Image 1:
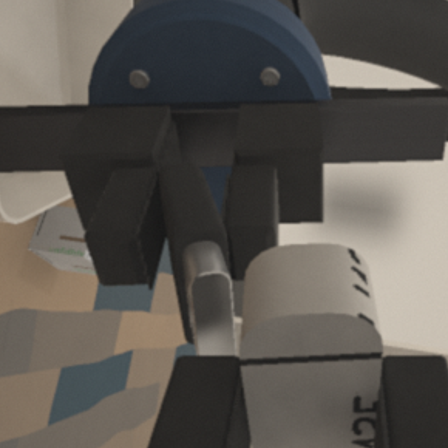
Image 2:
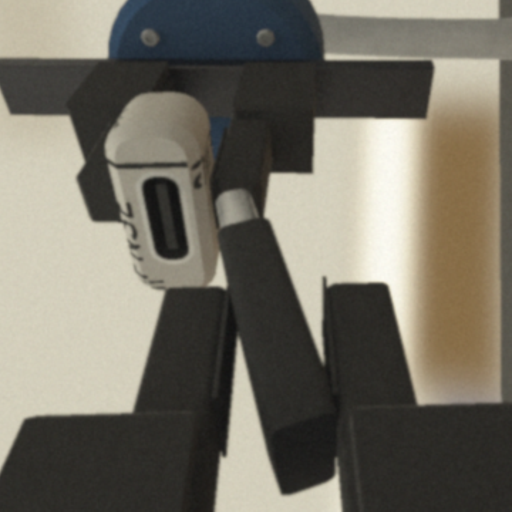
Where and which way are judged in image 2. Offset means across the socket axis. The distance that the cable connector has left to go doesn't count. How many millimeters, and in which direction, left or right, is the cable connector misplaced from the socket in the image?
14.5 mm, right

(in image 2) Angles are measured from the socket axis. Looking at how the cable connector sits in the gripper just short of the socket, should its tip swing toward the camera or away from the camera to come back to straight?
Its tip should swing 3° away from the camera.

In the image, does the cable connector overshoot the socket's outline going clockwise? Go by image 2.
No.

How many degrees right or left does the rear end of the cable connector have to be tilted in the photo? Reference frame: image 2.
17° left.

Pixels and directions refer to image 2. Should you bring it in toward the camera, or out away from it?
Out away from it

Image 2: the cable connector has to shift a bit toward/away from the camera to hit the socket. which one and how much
away, 4.5 mm

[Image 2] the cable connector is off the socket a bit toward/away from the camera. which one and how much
toward, 4.5 mm

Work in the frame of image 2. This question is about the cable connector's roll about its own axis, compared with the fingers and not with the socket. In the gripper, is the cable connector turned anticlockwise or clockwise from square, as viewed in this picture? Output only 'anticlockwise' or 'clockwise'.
anticlockwise

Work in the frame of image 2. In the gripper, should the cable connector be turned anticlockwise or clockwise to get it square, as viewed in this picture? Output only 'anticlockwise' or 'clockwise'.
clockwise

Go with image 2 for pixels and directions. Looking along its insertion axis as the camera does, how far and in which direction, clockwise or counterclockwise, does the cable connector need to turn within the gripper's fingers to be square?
It needs to turn 2° clockwise in the fingers.
